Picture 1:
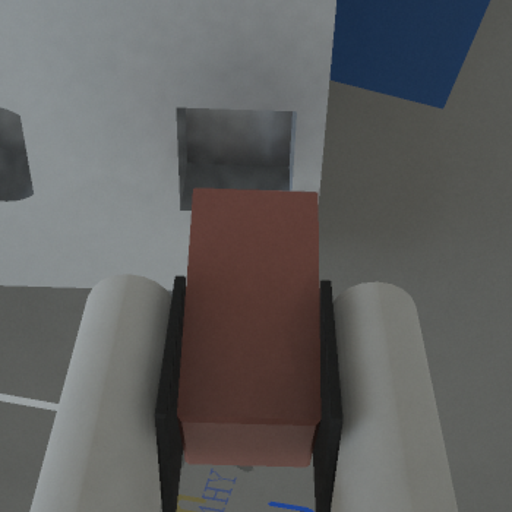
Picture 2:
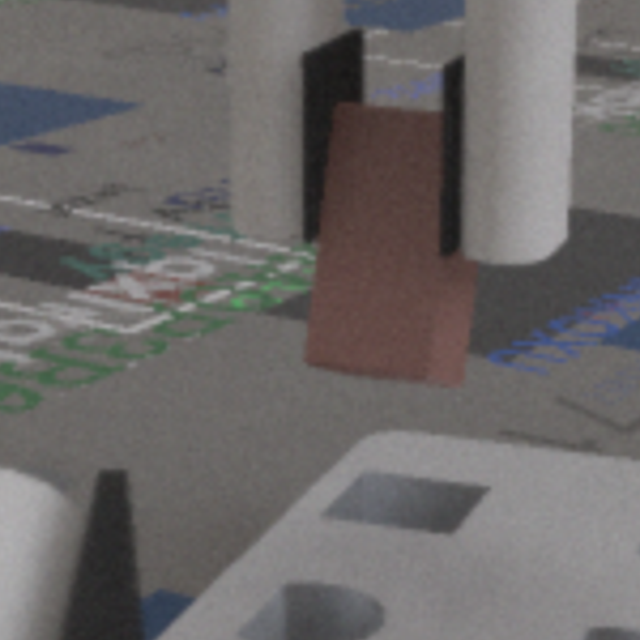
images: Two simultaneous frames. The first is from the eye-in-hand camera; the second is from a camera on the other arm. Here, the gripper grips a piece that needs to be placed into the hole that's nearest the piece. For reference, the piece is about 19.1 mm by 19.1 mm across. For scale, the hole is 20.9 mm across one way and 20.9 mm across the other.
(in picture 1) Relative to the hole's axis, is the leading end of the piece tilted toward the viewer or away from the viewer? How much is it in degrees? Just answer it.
21.9 degrees toward
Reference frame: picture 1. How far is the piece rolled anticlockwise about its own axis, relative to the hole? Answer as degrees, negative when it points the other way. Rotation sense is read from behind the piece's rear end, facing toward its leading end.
0.0
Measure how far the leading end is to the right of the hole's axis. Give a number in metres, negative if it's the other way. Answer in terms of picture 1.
0.0037
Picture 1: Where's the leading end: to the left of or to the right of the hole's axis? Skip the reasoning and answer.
right
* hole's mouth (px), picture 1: (236, 163)
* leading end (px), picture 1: (254, 222)
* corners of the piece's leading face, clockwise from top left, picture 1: (197, 187), (313, 191), (305, 253), (202, 250)
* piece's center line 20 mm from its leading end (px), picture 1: (251, 331)
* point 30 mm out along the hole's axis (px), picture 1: (229, 261)
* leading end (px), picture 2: (384, 377)
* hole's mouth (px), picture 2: (407, 501)
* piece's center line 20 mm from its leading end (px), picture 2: (401, 243)
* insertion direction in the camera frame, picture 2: [-0.03, 0.91, 0.42]
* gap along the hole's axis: 0.0194 m
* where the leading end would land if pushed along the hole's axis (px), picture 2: (383, 498)
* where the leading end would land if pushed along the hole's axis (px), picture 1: (256, 163)
